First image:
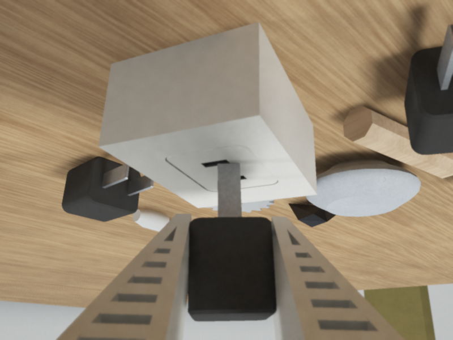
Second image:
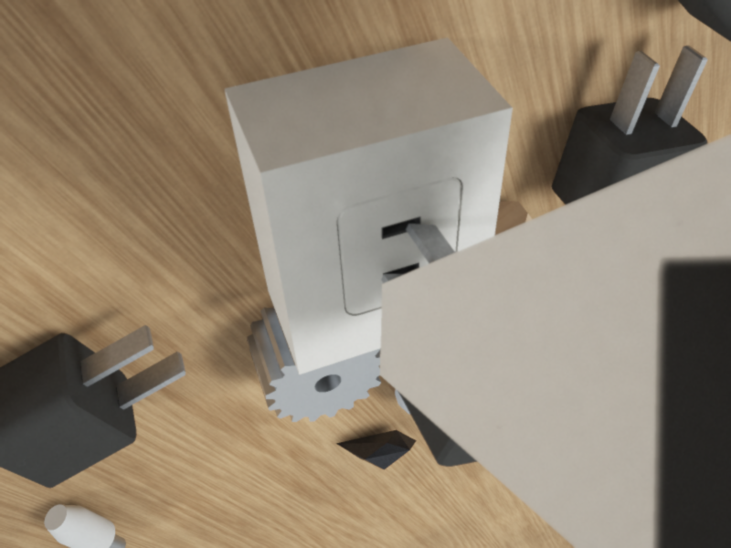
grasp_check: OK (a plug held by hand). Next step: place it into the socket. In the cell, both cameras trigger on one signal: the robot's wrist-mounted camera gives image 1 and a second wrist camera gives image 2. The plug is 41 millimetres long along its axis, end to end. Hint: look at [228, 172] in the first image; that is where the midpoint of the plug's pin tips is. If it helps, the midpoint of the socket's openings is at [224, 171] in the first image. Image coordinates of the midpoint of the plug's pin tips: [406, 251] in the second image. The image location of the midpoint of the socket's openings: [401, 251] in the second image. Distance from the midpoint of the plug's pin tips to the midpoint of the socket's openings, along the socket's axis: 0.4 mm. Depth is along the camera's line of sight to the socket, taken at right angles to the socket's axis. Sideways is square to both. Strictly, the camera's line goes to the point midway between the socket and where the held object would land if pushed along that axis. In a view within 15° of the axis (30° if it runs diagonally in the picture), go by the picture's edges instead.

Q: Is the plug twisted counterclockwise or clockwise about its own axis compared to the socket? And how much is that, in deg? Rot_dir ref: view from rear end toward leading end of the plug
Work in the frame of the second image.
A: clockwise, 25°

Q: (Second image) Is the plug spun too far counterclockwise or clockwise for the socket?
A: Clockwise

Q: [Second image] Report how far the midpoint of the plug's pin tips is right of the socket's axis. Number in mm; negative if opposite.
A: +1.0

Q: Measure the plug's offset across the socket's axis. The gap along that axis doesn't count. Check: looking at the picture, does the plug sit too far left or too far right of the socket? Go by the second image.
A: Too far right

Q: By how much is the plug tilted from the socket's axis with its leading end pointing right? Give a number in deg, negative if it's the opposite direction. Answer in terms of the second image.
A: -3

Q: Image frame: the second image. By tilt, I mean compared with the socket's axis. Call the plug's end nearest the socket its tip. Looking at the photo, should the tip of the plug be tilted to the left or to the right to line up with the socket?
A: To the right.
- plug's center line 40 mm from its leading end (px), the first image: [231, 315]
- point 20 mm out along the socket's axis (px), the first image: [222, 238]
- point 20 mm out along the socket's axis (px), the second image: [444, 325]
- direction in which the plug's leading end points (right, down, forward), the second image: [-0.39, -0.67, 0.63]
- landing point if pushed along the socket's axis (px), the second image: [406, 250]
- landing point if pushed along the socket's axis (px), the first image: [228, 171]

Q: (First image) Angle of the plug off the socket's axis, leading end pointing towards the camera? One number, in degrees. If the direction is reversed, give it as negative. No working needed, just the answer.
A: -1
